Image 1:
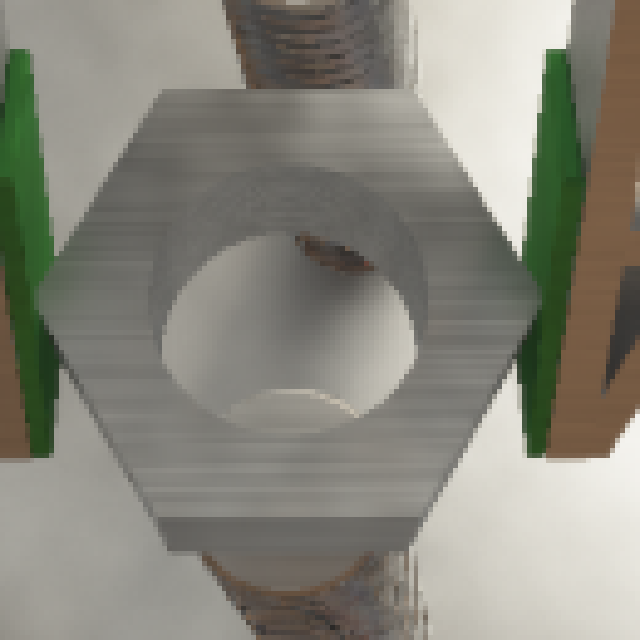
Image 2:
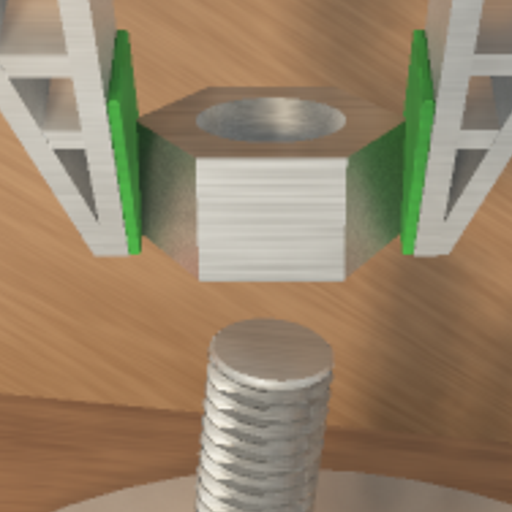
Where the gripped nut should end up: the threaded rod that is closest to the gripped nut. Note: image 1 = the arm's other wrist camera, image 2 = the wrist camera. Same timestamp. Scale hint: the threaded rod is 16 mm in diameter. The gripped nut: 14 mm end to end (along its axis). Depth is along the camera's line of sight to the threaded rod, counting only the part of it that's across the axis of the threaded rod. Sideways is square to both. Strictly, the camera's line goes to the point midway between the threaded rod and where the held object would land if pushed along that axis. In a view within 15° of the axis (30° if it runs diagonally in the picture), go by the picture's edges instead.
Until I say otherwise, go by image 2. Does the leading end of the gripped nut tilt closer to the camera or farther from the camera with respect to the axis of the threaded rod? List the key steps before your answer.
Leading end at [271, 234]
10 mm back along its center line: [271, 150]
If it were straight, that would be at [280, 152]
The difference has a component of 1.7 px farther from the camera
At about 3.42 px/mm, that's 1.7 / 3.42 = 0.5 mm
Its rear end leans asin(0.5 / 10) = 3° that way, so its leading end points closer to the camera
So: closer

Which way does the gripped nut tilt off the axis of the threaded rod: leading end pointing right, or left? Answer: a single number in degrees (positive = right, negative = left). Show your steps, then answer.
Leading end at [271, 234]
10 mm back along its center line: [271, 150]
If it were straight, that would be at [280, 152]
The difference has a component of 9.4 px left
At about 9.18 px/mm, that's 9.4 / 9.18 = 1.0 mm
Its rear end leans asin(1.0 / 10) = 6° that way, so its leading end points right
So: 6

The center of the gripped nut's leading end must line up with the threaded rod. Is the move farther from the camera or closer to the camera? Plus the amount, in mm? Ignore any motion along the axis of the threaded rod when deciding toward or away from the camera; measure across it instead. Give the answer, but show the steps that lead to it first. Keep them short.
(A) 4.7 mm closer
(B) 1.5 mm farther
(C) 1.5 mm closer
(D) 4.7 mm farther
Image 2: leading end at [271, 234], threaded rod at [272, 348]
Image 1: leading end at [288, 354], threaded rod at [287, 490]
Let g be the gap along the axis, d the offset away from image 2's camera, and s the offset to the right in image 2
s ≈ -1.6 mm
In image 2 it looks 12.7 mm out along the axis: 0.85 g + 0.52 d = 12.7
In image 1 it looks 7.9 mm out along the axis: 0.25 g - 0.87 d + 0.42 s = 7.9
Solving: g = 17.8 mm, d = -4.7 mm
So: D

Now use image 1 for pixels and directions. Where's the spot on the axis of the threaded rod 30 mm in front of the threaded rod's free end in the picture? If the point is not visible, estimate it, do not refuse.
[234, 370]

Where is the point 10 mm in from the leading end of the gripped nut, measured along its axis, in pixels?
[288, 313]

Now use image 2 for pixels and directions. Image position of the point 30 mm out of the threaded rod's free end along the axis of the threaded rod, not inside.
[298, 120]

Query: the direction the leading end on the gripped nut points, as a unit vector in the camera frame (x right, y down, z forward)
[0.00, 0.93, 0.38]

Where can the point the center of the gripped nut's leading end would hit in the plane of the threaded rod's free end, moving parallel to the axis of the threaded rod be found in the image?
[256, 367]

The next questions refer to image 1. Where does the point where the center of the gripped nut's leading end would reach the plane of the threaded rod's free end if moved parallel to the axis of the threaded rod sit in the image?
[313, 427]

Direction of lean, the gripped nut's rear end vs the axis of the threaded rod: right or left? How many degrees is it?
right, 4 deg
